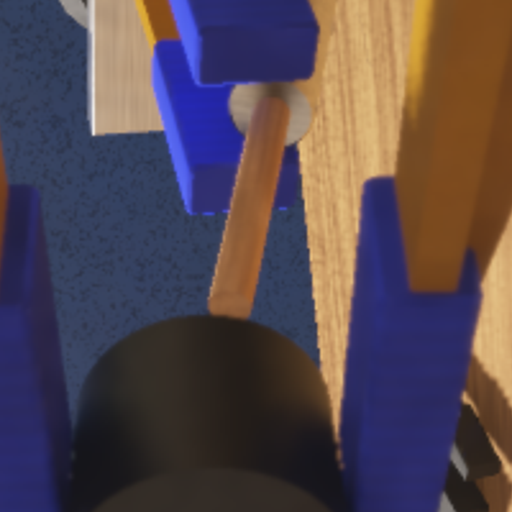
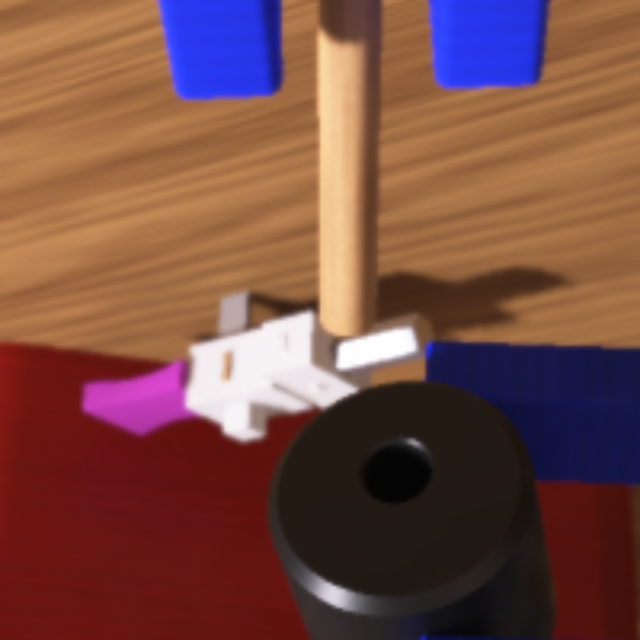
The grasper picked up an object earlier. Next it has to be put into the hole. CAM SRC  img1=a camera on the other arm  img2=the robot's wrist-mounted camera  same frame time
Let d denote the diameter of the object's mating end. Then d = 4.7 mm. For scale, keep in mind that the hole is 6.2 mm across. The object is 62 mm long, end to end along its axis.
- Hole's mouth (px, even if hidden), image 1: (219, 415)
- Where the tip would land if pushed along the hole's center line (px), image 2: (386, 454)

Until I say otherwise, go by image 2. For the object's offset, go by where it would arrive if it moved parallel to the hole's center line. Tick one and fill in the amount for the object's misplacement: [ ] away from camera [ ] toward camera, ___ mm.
Away from camera, 1.9 mm

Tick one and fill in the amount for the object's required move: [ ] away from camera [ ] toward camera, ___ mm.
Toward camera, 1.9 mm
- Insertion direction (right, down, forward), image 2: [0.17, 0.71, 0.68]

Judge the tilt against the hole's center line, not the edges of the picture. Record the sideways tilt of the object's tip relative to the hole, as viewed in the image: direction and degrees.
Left, 12.1°

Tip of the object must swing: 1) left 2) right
2

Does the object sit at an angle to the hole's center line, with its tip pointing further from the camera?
No
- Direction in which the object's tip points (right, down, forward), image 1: [-0.17, 0.81, -0.56]
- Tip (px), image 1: (229, 306)
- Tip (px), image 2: (348, 317)
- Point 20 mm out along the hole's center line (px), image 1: (213, 299)
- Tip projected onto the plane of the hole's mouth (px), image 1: (237, 423)
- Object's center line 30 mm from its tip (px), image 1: (267, 132)
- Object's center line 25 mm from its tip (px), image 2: (350, 64)
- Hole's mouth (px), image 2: (396, 470)
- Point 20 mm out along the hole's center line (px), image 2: (359, 334)

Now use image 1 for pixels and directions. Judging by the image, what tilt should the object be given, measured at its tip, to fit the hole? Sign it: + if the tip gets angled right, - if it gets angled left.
11.1°

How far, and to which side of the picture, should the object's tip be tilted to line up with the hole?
11.1° to the right
